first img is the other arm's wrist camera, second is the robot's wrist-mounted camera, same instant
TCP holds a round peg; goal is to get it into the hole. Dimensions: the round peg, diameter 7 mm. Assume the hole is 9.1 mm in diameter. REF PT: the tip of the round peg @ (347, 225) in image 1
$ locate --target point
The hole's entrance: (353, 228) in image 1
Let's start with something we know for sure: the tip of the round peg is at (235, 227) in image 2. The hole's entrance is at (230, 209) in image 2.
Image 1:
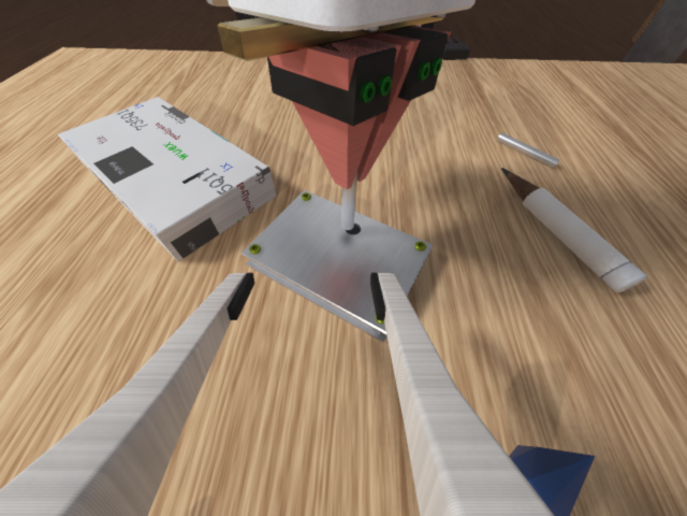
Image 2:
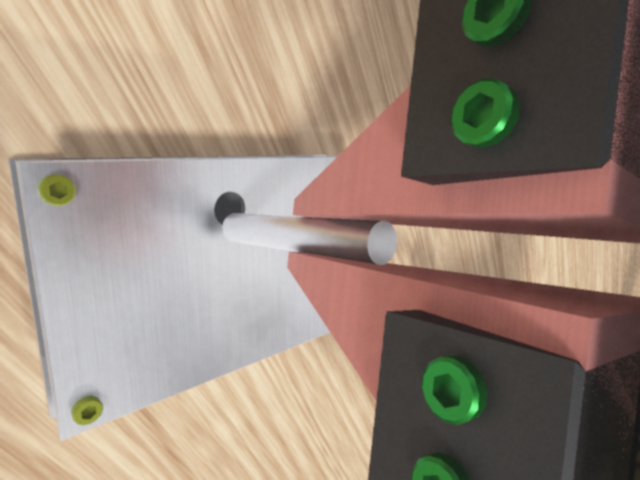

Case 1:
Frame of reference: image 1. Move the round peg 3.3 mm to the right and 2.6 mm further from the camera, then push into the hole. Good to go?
No. Swing the round peg's rear end 6 degrees nearer to the camera, pivoting on its leading end. Then make that move, and slide it straight in.
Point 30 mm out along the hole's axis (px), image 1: (356, 186)
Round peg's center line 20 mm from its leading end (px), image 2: (282, 232)
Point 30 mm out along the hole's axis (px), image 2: (307, 226)
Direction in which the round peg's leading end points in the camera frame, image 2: [-0.64, -0.08, 0.76]
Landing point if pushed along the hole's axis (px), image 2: (224, 224)
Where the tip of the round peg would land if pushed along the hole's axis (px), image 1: (347, 231)
